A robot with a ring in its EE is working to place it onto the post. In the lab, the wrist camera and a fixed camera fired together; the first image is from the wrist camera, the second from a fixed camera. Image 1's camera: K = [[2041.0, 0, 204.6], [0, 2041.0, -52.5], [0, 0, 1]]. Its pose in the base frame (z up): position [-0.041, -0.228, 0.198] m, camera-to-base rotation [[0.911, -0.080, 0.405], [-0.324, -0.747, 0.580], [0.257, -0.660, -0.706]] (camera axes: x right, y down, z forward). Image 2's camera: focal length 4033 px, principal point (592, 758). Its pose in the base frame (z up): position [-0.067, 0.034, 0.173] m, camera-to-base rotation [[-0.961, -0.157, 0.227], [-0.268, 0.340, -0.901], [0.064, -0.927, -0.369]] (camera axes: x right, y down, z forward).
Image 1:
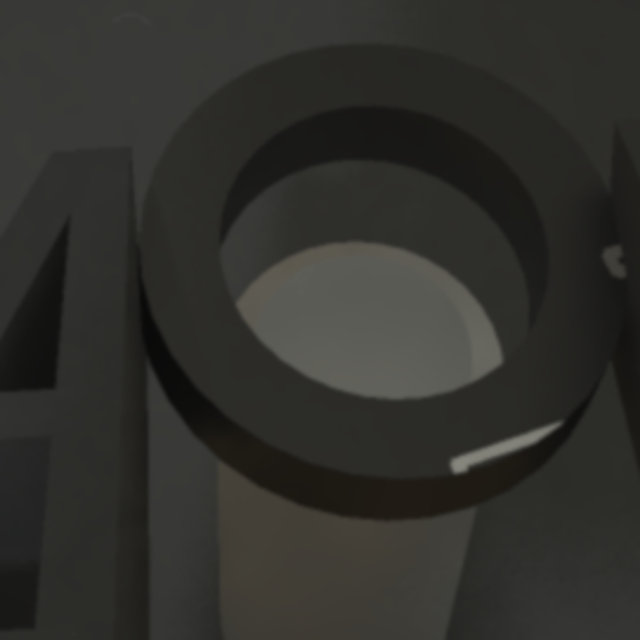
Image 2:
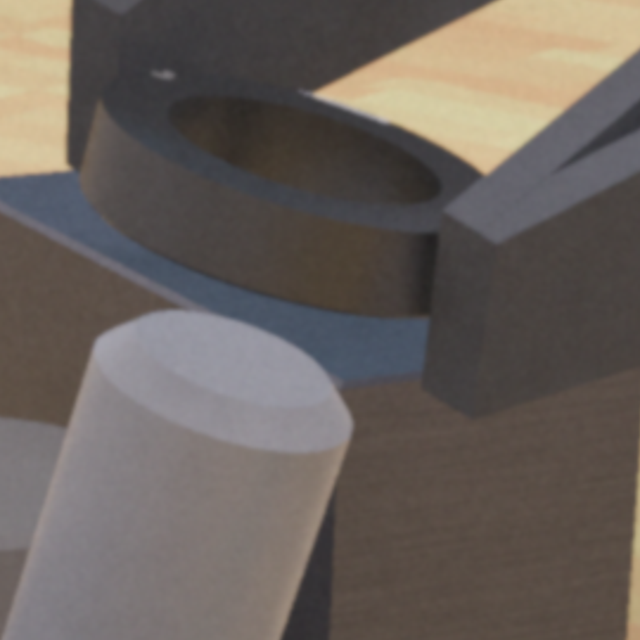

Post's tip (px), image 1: (362, 352)
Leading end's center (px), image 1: (371, 296)
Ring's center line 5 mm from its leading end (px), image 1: (383, 249)
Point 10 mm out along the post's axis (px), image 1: (372, 263)
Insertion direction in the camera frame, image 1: [0.01, 0.61, 0.79]
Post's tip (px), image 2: (233, 358)
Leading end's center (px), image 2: (281, 236)
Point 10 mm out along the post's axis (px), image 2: (284, 205)
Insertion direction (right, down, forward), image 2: [-0.33, 0.85, 0.42]
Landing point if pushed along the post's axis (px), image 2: (241, 356)
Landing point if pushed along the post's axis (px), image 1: (363, 365)
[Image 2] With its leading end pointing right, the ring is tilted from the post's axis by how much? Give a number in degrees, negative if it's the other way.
3
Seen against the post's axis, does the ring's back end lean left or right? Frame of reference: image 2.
Left
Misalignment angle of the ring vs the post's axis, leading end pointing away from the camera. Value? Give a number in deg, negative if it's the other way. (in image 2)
-2
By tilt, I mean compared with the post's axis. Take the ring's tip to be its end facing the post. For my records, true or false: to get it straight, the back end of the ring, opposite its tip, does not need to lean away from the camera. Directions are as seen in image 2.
True
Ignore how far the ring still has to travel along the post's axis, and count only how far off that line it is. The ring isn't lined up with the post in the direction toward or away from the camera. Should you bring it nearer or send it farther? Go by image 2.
Nearer
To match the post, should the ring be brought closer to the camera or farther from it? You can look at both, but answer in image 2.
Closer
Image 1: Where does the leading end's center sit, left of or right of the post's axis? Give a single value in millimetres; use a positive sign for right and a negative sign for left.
0
